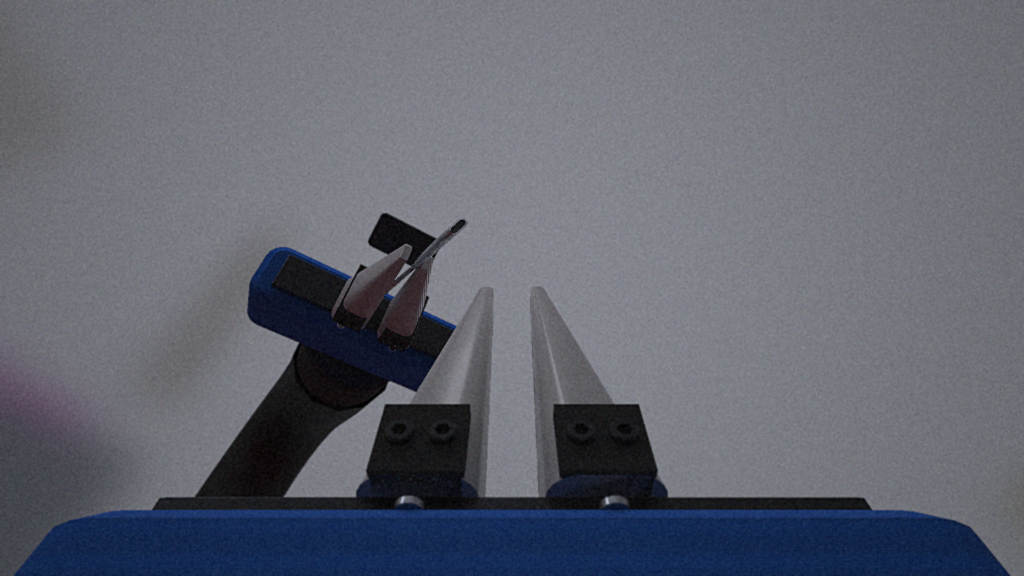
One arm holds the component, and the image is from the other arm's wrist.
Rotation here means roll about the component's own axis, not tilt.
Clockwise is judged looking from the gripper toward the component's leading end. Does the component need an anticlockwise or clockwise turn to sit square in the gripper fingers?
clockwise
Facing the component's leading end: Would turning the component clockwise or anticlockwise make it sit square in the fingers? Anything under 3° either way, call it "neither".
anticlockwise
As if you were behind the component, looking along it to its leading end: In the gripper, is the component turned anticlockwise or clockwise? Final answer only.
anticlockwise
